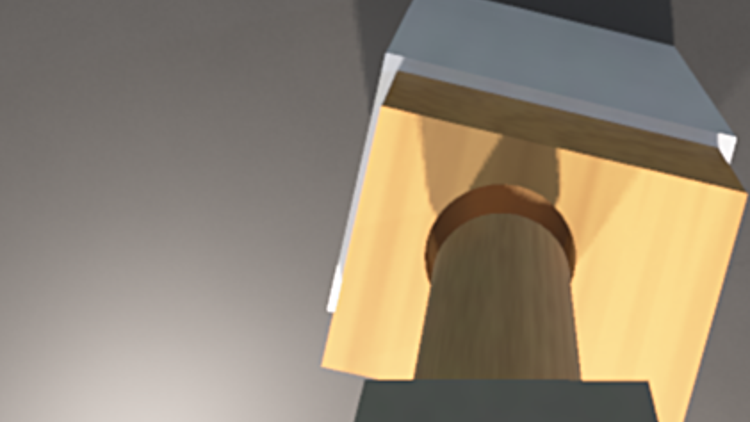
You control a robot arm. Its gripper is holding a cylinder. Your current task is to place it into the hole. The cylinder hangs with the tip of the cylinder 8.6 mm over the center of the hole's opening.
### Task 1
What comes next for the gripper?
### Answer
It's lined up and straight, so guide it straight in.
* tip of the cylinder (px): [501, 280]
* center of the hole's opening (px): [500, 258]
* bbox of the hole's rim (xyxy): [424, 184, 575, 330]
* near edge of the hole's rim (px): [502, 184]
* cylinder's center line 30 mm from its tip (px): [498, 365]
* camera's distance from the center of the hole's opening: 19.5 cm
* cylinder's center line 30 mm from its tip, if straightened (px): [499, 367]
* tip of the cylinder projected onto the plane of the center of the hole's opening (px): [501, 259]
